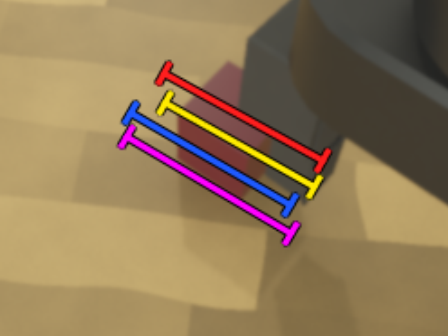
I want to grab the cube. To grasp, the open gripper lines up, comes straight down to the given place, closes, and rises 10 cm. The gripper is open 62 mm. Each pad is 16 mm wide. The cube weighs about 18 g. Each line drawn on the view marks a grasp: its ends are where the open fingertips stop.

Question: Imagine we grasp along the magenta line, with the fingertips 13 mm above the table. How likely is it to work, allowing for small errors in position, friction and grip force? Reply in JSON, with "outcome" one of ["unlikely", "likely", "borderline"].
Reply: {"outcome": "unlikely"}
